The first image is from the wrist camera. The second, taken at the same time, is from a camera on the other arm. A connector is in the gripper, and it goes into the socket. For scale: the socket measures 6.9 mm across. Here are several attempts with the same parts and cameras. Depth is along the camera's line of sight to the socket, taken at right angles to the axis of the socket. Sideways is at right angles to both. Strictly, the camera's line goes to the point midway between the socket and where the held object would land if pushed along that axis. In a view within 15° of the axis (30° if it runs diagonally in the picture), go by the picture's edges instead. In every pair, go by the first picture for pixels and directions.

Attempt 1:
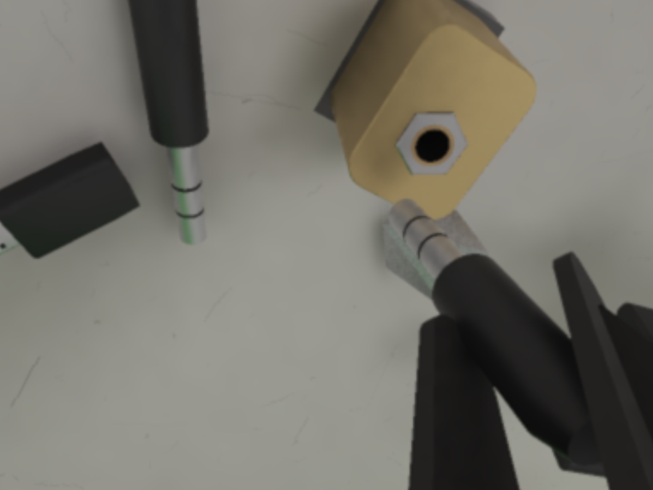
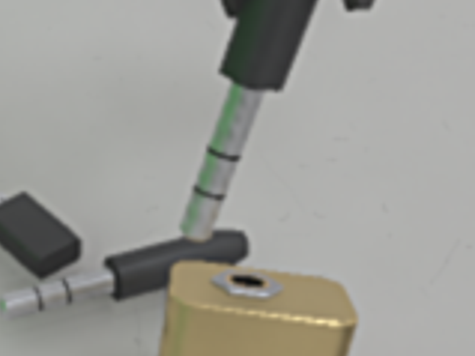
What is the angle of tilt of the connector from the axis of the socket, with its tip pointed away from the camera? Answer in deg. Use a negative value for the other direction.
+1
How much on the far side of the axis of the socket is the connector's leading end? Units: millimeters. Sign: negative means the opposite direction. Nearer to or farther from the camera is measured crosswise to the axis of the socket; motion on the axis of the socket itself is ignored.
+6.2

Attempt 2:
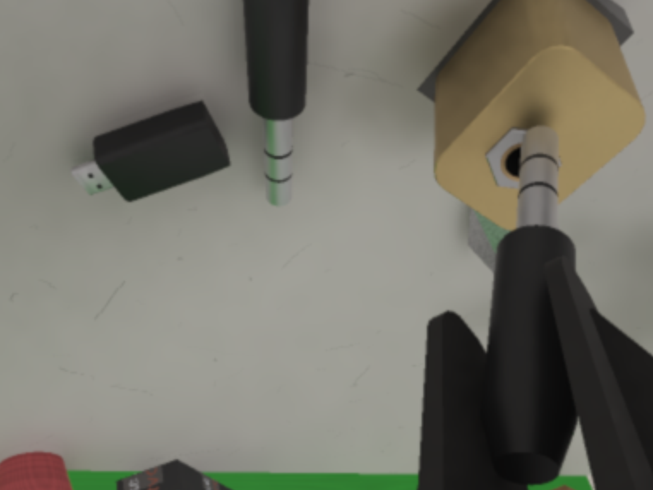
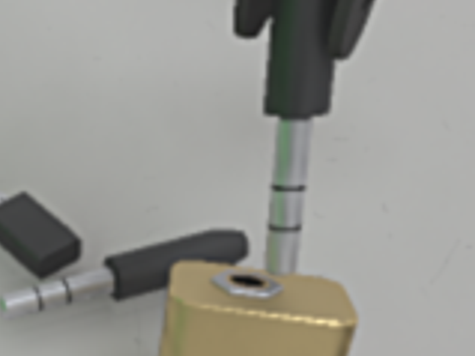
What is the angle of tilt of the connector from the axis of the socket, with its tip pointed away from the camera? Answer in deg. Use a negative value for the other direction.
-2
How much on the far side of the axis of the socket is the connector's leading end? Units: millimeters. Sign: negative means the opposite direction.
-5.3

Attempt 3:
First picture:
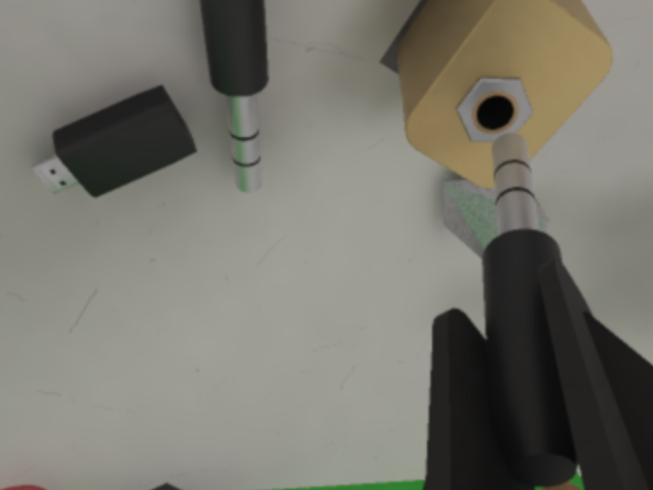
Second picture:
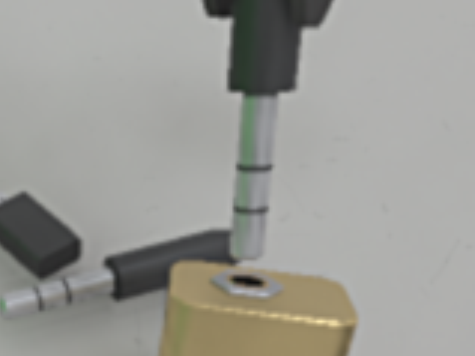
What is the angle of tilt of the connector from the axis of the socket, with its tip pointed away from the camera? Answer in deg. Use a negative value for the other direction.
-2
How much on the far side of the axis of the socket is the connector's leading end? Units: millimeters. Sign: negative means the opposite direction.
+3.8

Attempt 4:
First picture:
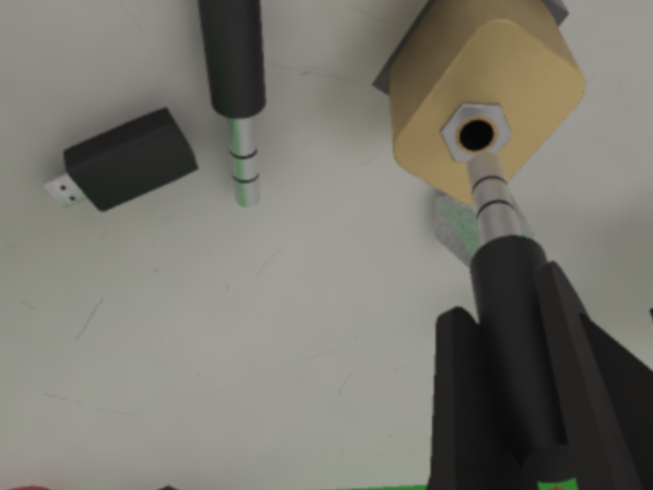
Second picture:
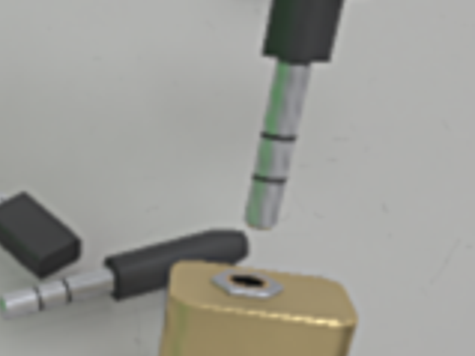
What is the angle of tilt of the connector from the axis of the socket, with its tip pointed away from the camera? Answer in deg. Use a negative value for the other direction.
0
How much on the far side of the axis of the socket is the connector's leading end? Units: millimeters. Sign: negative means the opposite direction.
0.0

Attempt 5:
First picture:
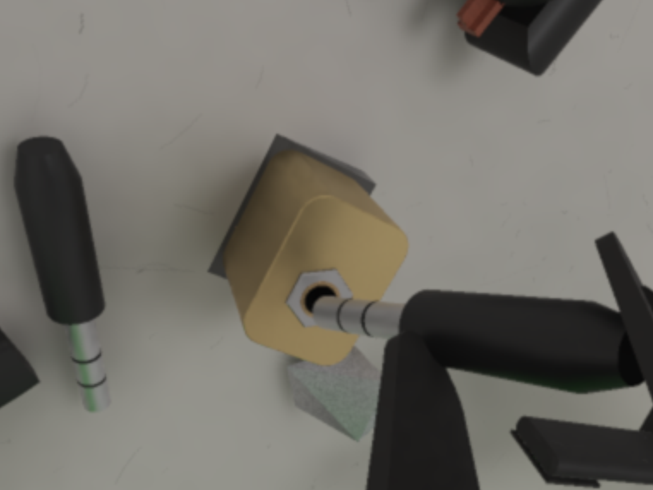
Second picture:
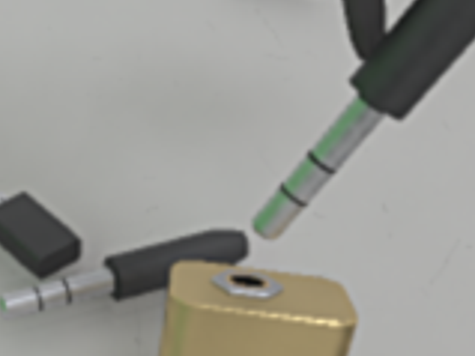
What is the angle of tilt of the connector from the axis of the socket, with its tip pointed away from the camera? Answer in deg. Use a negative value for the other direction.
+9
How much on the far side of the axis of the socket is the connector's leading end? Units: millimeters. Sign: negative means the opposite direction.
-2.5

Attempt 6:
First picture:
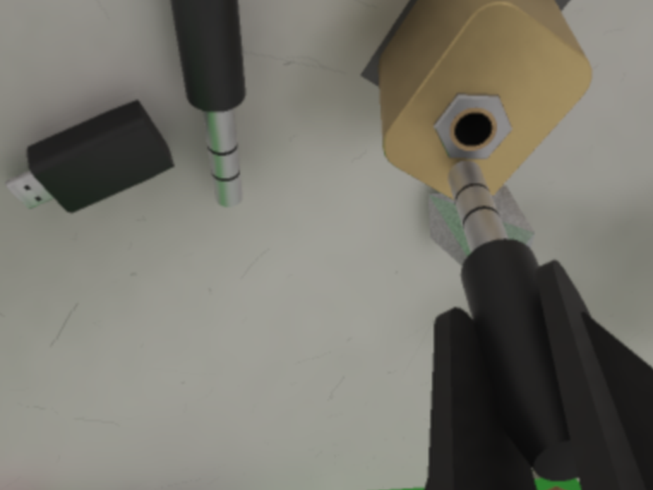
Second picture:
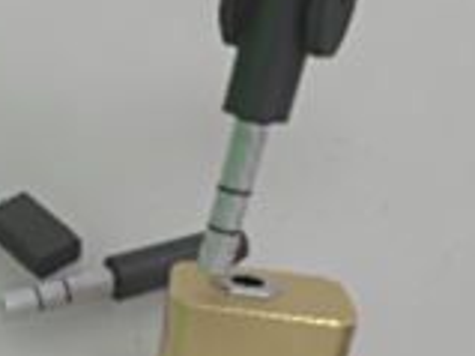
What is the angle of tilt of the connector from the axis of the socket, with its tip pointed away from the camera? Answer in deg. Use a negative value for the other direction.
+1
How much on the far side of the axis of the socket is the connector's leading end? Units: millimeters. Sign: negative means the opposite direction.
+7.3
